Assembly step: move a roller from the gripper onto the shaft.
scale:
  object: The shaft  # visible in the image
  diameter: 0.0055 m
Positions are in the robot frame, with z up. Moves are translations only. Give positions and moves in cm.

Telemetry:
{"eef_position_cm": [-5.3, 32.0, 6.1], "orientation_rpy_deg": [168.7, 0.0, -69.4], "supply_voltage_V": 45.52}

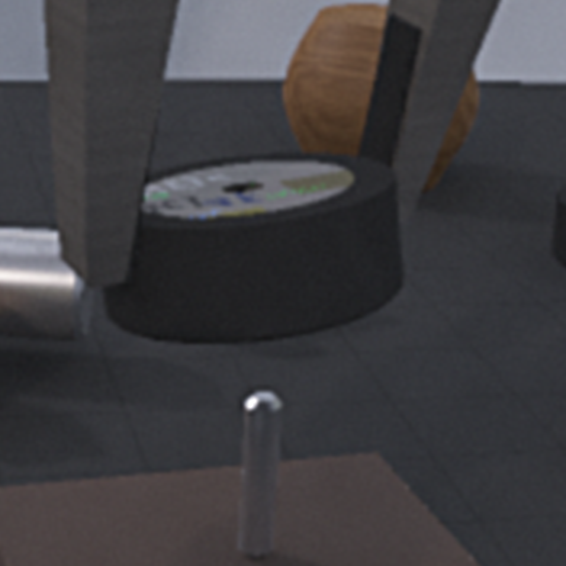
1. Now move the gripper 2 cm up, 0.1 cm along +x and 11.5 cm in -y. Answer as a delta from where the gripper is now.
[0.1, -11.5, 2.0]
